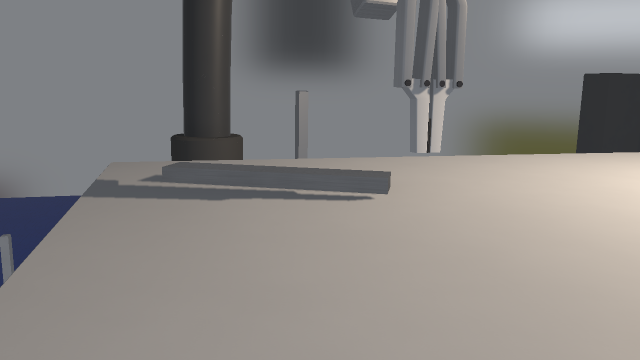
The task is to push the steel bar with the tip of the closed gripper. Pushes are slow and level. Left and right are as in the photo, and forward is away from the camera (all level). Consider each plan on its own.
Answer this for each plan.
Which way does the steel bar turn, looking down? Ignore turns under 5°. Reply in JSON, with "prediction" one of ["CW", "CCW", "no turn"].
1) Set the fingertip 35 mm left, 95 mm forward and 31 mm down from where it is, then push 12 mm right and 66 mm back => {"prediction": "CW"}
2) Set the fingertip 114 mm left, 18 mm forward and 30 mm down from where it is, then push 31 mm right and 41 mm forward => {"prediction": "CCW"}
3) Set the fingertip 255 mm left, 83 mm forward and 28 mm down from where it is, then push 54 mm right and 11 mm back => {"prediction": "no turn"}
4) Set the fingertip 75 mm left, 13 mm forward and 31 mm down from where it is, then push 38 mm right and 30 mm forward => {"prediction": "CCW"}
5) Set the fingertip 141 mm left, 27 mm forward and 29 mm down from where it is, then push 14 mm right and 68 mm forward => {"prediction": "CW"}
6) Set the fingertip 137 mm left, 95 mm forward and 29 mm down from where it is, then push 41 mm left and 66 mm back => {"prediction": "CCW"}
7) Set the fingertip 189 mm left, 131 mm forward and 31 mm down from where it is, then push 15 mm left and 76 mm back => {"prediction": "CCW"}
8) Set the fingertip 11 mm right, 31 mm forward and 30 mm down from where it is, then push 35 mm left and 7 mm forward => {"prediction": "no turn"}
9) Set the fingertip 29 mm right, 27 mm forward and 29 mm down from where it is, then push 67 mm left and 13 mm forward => {"prediction": "no turn"}
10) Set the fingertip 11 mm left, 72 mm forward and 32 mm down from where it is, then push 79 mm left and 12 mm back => {"prediction": "CW"}
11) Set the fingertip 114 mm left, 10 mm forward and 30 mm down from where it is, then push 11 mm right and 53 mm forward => {"prediction": "CCW"}
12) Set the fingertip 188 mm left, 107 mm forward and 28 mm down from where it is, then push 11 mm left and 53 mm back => {"prediction": "CCW"}
